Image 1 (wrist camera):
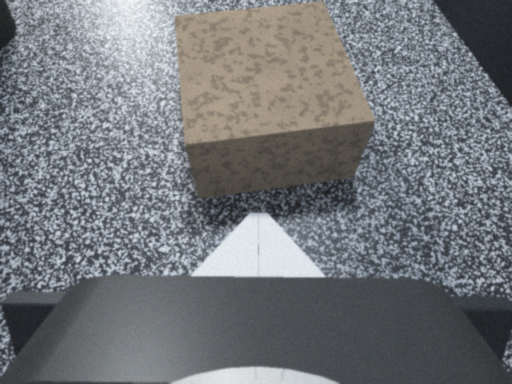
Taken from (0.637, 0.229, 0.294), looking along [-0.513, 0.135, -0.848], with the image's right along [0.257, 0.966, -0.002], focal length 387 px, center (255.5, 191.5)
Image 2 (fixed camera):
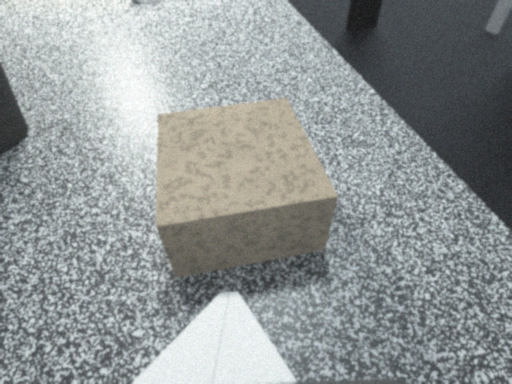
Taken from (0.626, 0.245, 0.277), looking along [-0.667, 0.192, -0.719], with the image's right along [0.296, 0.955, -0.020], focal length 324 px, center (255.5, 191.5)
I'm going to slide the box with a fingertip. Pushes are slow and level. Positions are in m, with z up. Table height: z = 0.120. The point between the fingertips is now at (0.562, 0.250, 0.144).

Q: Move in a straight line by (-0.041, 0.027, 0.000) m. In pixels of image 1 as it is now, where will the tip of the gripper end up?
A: (288, 139)

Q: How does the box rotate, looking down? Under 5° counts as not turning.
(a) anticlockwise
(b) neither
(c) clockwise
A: a

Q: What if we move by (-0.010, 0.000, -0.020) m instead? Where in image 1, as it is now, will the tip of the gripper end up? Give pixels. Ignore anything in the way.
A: (253, 225)

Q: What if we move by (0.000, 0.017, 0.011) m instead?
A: (299, 201)

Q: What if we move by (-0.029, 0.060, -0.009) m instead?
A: (355, 156)

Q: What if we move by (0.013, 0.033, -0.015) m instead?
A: (335, 245)
